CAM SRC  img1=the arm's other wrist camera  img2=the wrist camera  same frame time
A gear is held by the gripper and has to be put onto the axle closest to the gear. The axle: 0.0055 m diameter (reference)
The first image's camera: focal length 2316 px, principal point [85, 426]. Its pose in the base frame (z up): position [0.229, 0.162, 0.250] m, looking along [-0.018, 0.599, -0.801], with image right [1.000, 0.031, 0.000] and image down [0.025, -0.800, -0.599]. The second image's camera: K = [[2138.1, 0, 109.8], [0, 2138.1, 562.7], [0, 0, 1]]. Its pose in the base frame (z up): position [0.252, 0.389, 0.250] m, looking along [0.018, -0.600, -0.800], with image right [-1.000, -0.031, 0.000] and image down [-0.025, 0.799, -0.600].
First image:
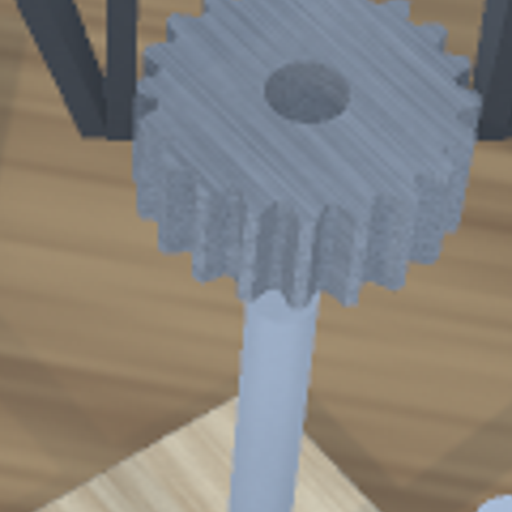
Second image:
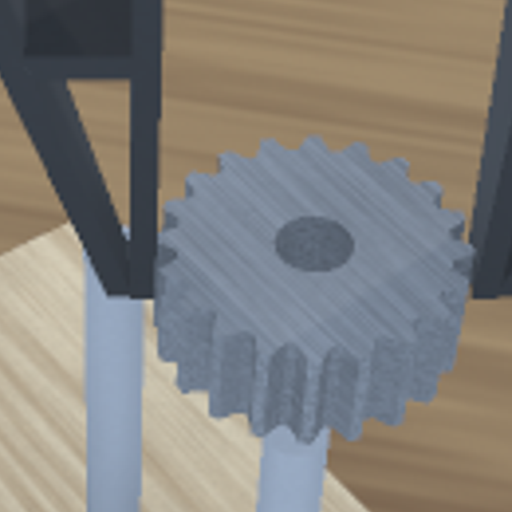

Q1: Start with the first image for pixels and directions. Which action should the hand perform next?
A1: It's lined up and straight, so slide it straight on.

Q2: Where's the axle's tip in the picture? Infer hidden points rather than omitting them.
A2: [283, 295]

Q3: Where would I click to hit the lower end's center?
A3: [297, 182]

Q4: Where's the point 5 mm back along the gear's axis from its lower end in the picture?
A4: [302, 133]

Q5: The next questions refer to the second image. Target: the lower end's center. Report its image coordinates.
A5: [305, 327]

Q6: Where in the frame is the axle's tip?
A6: [296, 430]

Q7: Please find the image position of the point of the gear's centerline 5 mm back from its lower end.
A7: [310, 282]

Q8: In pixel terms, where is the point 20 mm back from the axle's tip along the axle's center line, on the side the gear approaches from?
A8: [315, 256]

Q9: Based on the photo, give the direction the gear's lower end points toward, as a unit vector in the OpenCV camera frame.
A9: [0.00, 0.60, 0.80]

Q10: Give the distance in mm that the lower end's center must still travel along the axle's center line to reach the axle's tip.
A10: 12.4 mm

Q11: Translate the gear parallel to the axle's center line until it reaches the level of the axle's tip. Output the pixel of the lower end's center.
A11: [294, 431]

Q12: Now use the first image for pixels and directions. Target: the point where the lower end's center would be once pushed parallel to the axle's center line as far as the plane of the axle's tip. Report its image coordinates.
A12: [285, 294]
